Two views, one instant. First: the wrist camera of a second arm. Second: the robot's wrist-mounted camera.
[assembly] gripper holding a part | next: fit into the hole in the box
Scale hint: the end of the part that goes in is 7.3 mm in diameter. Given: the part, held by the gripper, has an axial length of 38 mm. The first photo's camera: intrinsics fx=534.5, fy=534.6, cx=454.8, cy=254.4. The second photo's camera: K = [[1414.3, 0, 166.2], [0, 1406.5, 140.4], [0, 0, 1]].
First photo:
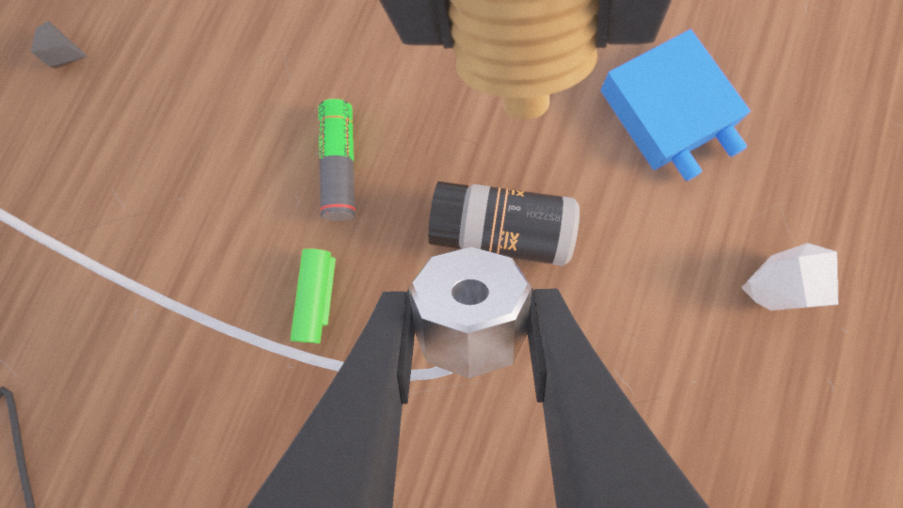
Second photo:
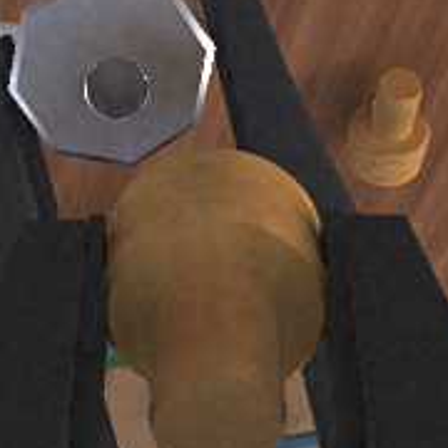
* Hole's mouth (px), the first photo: [470, 291]
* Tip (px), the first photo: [526, 106]
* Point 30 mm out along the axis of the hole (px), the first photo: [467, 173]
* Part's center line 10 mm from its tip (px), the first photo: [525, 48]
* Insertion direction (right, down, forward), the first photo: [0.03, 0.77, 0.64]
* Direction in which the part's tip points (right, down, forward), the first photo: [0.12, 0.64, 0.76]
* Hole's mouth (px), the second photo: [116, 88]
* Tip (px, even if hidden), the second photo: [213, 203]
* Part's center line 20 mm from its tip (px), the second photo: [215, 308]
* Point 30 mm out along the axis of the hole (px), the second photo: [113, 148]
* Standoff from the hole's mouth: 45 mm
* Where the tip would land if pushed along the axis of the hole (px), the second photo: [195, 102]
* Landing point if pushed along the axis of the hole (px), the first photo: [515, 304]

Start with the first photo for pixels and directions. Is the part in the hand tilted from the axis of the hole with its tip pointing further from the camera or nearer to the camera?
Further

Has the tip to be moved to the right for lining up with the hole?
No

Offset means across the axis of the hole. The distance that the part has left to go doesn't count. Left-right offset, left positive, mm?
-10 mm

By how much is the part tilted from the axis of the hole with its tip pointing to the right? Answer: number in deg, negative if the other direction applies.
4

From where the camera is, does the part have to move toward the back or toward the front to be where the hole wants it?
back

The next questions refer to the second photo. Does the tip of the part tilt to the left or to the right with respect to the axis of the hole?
Right

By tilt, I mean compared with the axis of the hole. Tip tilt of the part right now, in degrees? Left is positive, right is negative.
-2°
